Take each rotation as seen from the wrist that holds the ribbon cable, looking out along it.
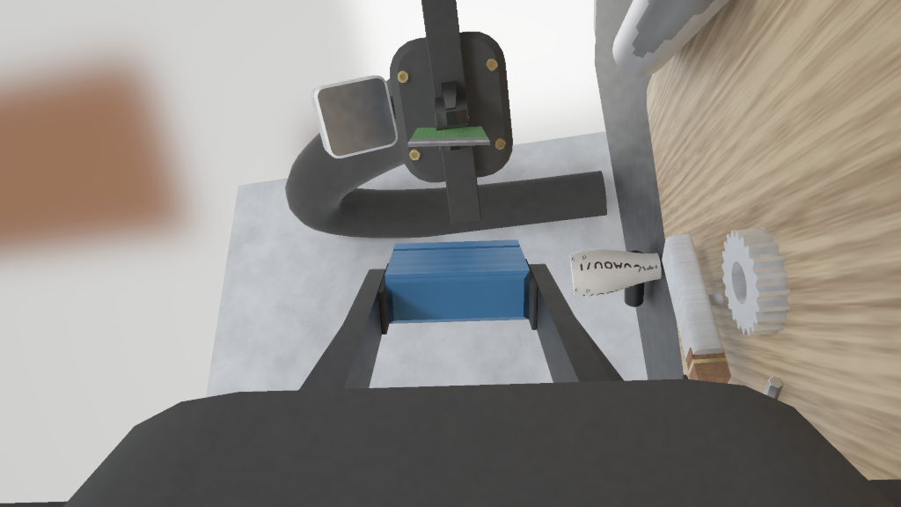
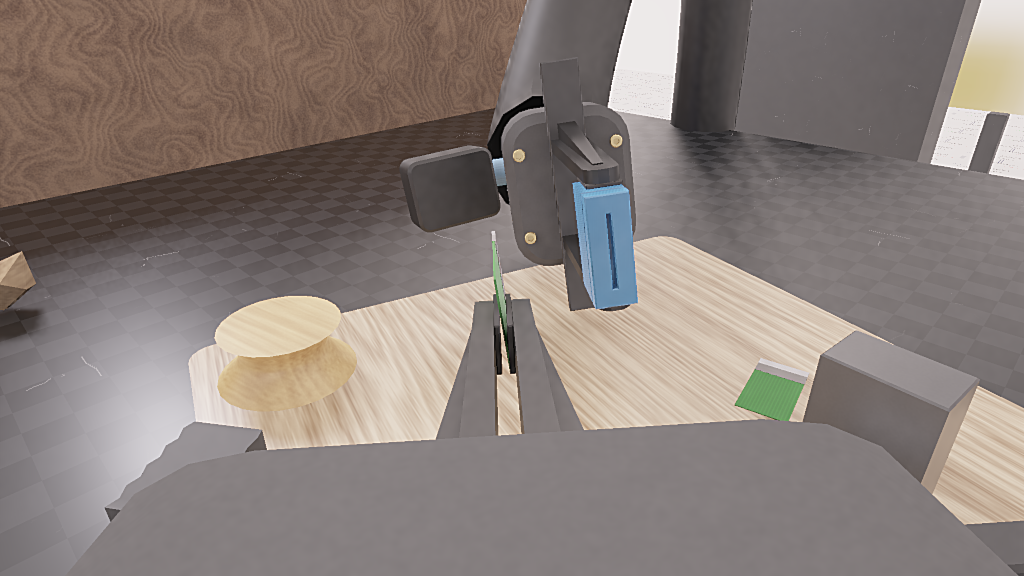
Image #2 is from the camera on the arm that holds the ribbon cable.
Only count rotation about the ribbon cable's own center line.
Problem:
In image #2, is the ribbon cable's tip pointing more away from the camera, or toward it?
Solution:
away
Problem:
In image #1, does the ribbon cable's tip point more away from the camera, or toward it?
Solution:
toward
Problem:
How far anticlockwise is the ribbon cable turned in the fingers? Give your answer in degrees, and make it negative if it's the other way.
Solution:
6
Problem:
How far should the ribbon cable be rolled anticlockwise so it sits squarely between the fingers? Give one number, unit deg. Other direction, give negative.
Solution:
-6
